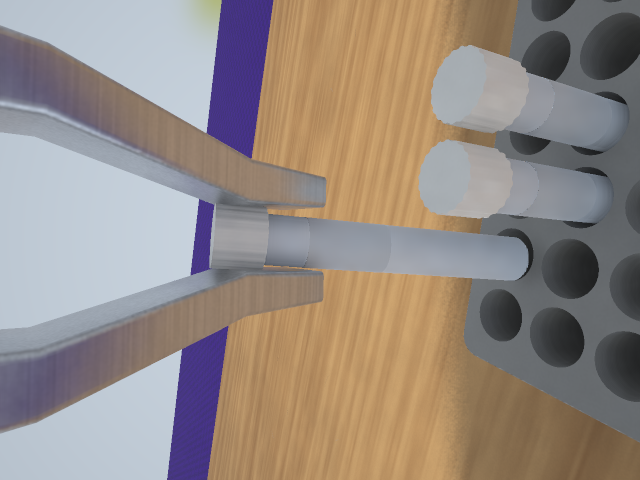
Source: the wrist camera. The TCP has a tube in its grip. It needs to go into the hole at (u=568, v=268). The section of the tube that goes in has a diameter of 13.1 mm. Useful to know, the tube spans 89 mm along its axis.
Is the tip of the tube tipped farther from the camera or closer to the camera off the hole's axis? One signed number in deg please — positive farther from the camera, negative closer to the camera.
-11
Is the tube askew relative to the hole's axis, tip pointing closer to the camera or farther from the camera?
Closer
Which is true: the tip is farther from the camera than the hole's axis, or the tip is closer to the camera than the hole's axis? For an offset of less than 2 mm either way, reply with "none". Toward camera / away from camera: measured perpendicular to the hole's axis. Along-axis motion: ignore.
Farther
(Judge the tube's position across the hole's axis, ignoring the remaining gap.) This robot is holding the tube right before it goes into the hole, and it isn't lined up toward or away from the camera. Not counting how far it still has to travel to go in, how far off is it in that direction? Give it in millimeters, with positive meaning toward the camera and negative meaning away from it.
-15.0 mm
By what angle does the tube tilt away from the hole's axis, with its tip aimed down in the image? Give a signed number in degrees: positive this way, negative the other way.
+2
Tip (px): [515, 259]
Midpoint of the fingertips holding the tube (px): [301, 238]
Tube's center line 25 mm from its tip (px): [441, 253]
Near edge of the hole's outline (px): [598, 270]
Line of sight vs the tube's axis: 50 degrees
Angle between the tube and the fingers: 21 degrees
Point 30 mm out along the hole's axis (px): [490, 266]
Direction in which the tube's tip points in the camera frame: [0.96, 0.08, 0.28]
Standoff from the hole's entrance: 3.1 mm
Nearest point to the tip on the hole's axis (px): [561, 268]
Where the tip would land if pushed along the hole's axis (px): [522, 259]
